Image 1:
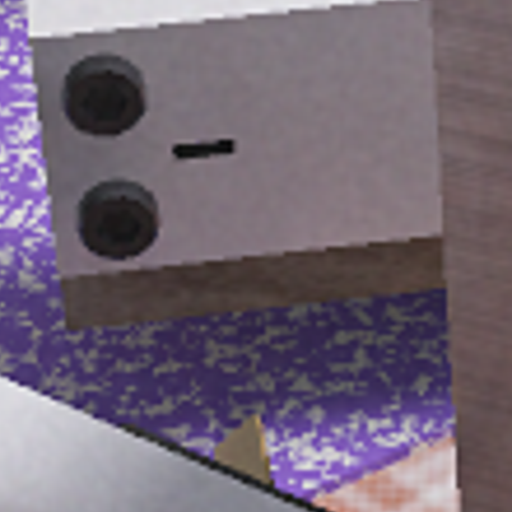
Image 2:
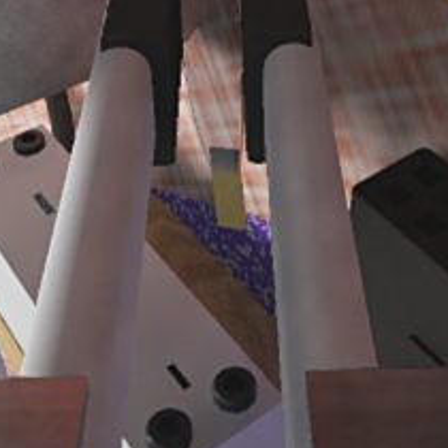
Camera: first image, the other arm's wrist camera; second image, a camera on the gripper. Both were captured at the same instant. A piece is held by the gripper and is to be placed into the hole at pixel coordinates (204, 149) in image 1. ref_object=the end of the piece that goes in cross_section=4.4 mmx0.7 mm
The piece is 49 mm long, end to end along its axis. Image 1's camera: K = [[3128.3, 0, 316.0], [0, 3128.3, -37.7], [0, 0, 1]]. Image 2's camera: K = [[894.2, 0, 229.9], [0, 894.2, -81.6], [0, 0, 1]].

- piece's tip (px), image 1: [236, 433]
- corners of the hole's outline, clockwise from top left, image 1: [173, 146], [234, 139], [235, 153], [174, 160]
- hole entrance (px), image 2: [178, 376]
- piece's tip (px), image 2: [232, 226]
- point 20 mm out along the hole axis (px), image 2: [172, 280]
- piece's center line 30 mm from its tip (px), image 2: [214, 58]
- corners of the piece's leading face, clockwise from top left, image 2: [219, 222], [247, 226], [245, 229], [218, 226]
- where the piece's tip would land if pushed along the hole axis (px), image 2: [235, 341]
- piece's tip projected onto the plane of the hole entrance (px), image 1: [213, 261]

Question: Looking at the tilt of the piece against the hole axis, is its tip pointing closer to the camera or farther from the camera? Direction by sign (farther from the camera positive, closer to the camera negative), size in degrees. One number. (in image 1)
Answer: 3.1

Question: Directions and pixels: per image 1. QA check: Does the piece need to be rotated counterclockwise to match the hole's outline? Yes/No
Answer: No

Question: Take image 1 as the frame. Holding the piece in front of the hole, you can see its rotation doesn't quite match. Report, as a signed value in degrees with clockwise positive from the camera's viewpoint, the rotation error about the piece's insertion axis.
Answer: -38.2 degrees

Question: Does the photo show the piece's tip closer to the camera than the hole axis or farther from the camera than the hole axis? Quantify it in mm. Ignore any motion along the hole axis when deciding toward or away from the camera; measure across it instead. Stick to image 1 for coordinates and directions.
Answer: farther, 11 mm
